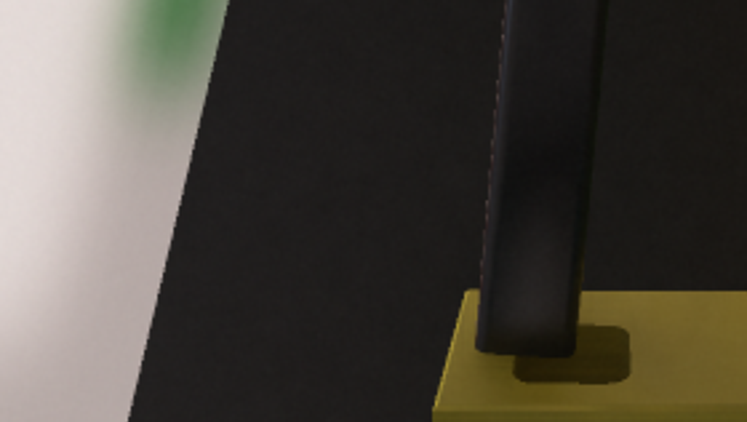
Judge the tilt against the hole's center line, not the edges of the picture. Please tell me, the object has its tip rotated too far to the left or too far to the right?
Too far to the left.
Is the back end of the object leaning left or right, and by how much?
Right, 5°
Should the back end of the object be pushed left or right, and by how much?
Left, 5°
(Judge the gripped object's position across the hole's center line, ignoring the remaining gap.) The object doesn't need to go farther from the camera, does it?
No, it doesn't.
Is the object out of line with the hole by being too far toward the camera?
No
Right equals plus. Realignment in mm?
4.9 mm
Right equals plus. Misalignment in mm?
-4.9 mm
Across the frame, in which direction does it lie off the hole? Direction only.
left
